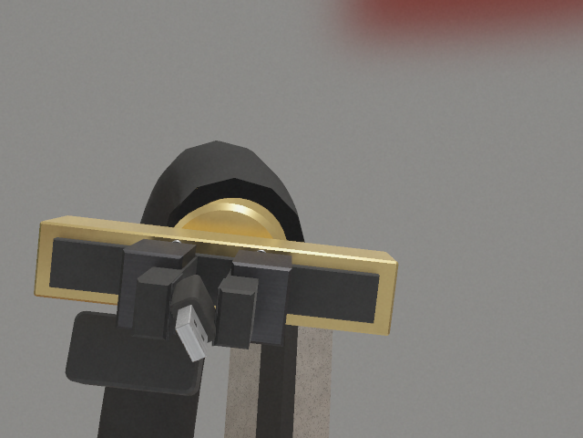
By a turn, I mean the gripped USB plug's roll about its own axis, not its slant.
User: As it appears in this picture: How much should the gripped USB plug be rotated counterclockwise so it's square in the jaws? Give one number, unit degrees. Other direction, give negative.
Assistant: -28
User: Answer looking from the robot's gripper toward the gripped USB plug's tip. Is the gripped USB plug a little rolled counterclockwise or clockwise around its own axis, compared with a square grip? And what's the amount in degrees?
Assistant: 28° clockwise
